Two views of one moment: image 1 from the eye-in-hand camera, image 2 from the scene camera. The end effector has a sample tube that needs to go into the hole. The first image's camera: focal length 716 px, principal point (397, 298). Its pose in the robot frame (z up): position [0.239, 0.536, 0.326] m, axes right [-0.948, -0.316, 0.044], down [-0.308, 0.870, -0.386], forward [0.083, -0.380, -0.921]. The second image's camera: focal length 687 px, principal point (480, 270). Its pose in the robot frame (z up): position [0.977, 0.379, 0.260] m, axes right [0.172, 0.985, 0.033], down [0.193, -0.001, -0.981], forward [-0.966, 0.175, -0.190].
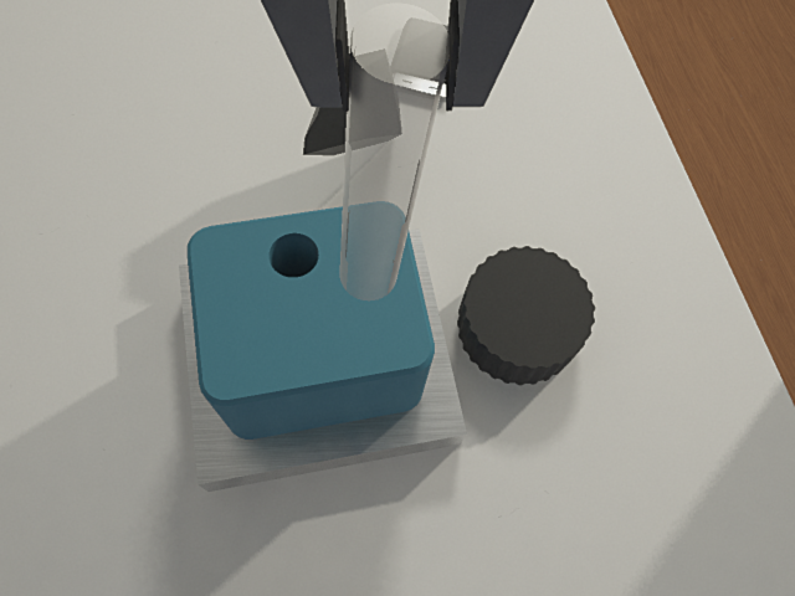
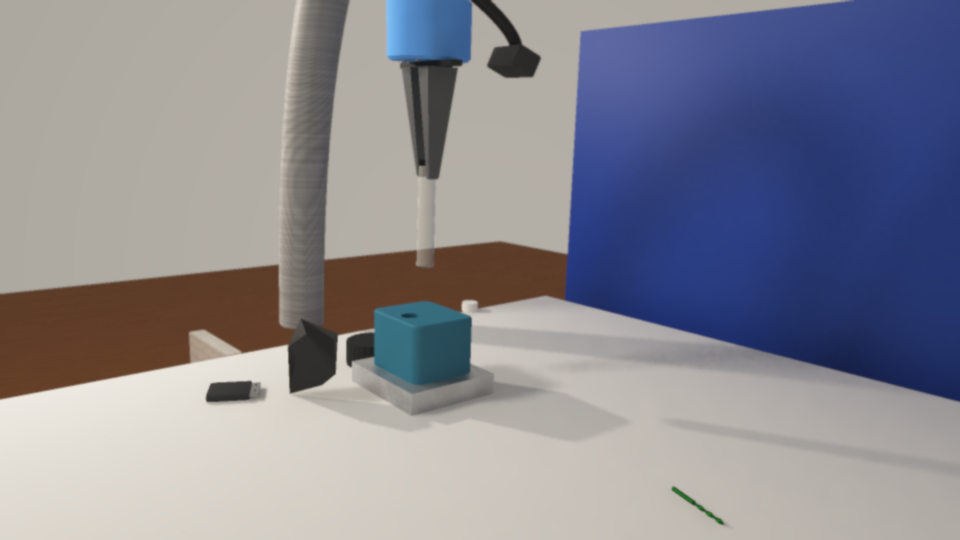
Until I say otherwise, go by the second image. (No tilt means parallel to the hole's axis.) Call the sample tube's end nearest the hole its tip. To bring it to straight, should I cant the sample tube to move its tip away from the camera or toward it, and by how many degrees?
Tip away from the camera, 3°
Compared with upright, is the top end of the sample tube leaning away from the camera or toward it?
away
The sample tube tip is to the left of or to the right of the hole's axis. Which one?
right
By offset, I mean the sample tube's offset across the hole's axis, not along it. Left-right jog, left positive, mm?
14.3 mm
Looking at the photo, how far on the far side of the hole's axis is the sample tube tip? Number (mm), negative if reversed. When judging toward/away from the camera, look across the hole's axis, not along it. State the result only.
37.0
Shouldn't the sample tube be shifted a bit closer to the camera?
Yes
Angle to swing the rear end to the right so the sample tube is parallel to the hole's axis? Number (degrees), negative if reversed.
0
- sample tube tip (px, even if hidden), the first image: (368, 275)
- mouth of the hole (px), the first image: (293, 255)
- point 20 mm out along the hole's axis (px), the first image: (288, 230)
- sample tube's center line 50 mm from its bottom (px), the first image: (379, 196)
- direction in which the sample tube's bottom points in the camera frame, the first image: [-0.09, 0.36, 0.93]
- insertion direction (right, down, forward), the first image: [-0.04, 0.39, 0.92]
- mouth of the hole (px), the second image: (410, 315)
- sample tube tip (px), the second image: (425, 266)
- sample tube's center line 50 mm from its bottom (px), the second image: (426, 218)
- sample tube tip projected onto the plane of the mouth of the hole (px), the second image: (424, 306)
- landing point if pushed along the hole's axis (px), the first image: (367, 325)
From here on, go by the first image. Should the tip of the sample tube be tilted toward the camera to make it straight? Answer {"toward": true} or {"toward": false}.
{"toward": true}
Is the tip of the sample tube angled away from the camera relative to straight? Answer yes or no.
yes
